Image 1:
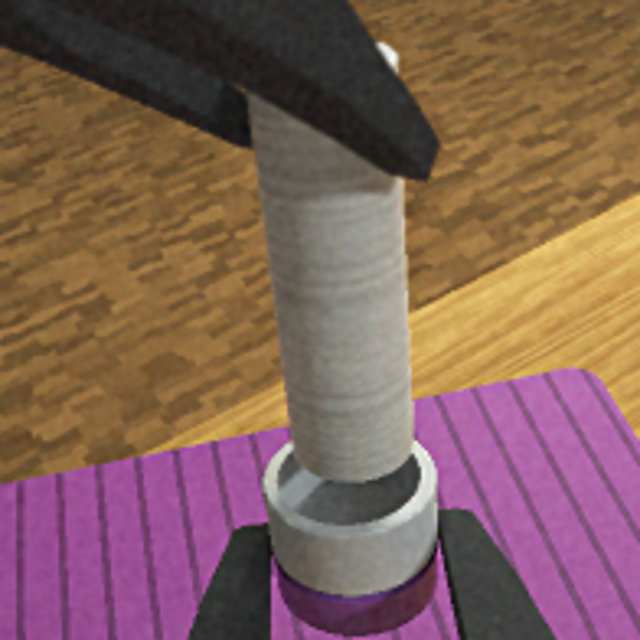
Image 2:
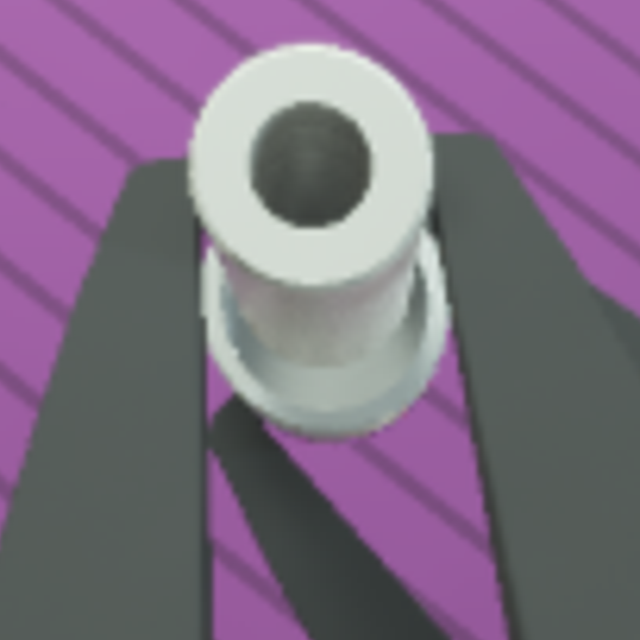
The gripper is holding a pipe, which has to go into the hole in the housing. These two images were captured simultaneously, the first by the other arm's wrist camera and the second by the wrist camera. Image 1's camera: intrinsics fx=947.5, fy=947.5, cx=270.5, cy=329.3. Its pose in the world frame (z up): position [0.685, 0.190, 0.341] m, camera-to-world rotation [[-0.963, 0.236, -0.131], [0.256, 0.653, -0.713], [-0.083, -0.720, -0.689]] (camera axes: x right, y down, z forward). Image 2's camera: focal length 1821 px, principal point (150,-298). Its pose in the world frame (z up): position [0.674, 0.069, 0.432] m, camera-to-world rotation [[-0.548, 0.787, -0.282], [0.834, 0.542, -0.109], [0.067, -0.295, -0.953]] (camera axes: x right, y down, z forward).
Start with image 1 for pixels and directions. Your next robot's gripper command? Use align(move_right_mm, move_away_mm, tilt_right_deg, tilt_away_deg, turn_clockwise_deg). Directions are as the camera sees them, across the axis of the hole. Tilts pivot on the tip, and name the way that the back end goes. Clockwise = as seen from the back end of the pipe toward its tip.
align(-1.2, -1.4, 0, 0, 0)

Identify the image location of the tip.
(352,441)

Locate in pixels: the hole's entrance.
(348,474)

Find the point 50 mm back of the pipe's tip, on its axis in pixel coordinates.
(327,146)

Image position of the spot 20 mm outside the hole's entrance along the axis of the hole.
(338,373)

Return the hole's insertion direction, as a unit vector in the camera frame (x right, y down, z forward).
[0.11, 0.85, 0.52]

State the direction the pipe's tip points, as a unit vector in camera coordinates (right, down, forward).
[0.11, 0.85, 0.52]

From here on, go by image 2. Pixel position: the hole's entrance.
(324,298)

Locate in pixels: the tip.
(321,274)

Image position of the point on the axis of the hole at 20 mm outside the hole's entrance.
(321,273)

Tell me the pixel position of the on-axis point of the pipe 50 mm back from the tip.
(313,191)

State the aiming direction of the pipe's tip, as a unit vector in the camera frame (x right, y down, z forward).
[0.10, 0.42, 0.90]

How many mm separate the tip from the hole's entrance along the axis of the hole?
6 mm

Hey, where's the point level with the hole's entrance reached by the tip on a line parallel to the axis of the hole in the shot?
(322,281)

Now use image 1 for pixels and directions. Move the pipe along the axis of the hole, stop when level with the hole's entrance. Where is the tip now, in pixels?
(354,468)

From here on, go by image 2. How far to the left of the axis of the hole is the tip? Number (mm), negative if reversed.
0
